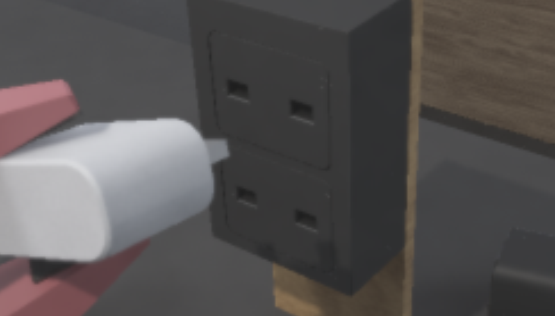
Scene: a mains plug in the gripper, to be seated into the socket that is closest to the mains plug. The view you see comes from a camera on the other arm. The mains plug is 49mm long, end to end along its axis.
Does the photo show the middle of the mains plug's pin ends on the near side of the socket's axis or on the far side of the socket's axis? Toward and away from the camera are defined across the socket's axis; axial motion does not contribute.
Near side
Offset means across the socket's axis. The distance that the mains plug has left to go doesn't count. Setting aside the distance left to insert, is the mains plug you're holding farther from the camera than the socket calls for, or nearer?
Nearer
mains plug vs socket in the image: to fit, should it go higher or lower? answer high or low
low
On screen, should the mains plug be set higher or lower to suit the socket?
lower
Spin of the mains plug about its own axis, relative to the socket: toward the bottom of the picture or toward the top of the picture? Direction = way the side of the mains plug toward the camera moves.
Up
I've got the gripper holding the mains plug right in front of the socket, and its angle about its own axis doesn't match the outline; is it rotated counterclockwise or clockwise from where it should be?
It's rotated 17° counterclockwise from where it should be.
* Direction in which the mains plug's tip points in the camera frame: [0.60, -0.33, 0.73]
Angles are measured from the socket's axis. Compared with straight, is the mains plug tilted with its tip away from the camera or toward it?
It's tilted with its tip away from the camera.
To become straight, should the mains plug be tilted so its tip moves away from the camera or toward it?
It should be tilted so its tip moves toward the camera.
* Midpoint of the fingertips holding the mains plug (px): (109, 161)
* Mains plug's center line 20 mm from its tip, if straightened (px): (125, 186)
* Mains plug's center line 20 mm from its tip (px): (127, 171)
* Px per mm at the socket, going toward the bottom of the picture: 3.7
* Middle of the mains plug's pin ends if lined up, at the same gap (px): (174, 163)
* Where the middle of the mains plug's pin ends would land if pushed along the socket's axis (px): (279, 86)
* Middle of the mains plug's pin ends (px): (184, 148)
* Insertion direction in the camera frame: [0.63, -0.49, 0.61]
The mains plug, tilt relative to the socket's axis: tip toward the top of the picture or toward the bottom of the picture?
Down
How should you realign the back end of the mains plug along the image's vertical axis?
Tilt it down
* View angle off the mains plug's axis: 45°
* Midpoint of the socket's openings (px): (268, 100)
